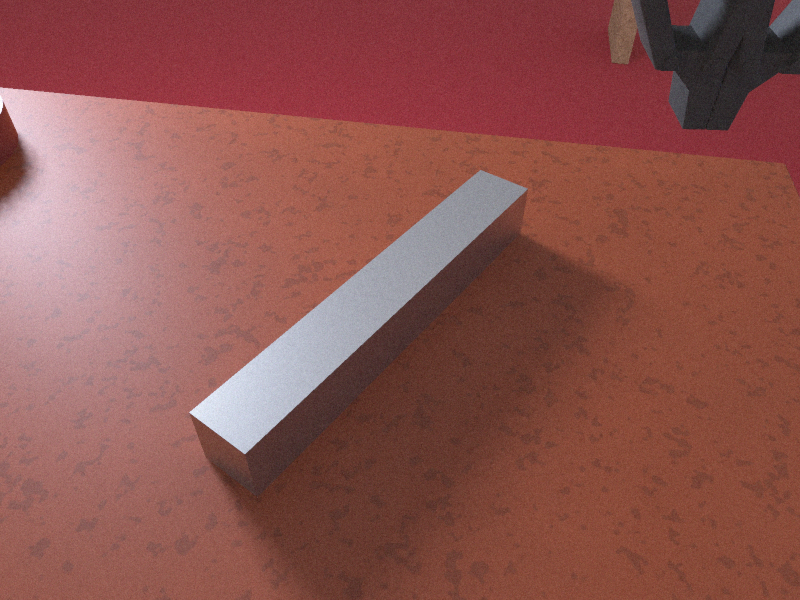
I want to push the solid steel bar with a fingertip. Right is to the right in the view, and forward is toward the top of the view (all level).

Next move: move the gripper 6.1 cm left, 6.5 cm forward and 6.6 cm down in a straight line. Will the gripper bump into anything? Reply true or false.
false
